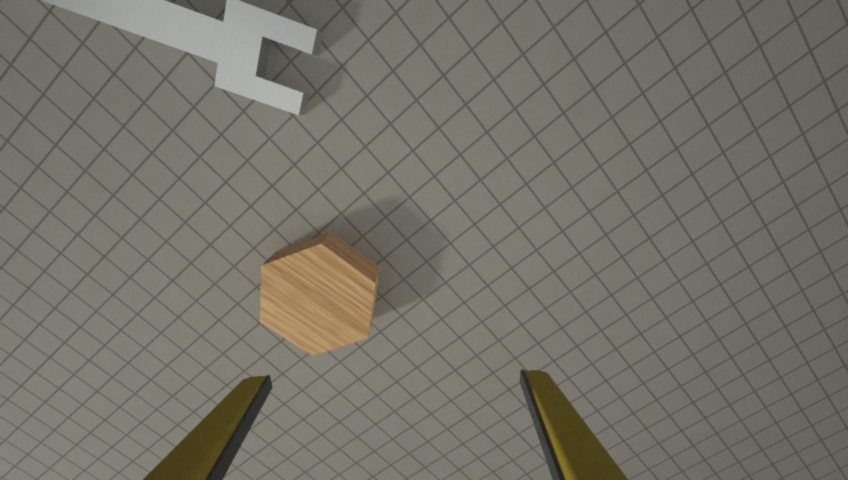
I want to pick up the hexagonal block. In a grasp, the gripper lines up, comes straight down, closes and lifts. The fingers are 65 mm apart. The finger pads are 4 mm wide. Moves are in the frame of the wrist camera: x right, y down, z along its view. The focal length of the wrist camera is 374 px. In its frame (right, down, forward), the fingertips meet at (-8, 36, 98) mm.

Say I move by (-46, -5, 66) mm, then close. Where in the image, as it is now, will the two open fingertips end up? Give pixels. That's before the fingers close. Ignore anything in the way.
(228, 312) and (375, 308)

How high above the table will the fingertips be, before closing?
23 mm

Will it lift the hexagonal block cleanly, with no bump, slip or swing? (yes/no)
no

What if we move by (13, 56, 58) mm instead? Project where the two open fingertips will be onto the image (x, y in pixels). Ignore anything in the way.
(360, 464) and (516, 461)

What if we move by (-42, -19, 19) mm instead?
(162, 298) and (369, 292)

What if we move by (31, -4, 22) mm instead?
(396, 344) and (600, 339)

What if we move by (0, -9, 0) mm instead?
(271, 347) and (519, 342)
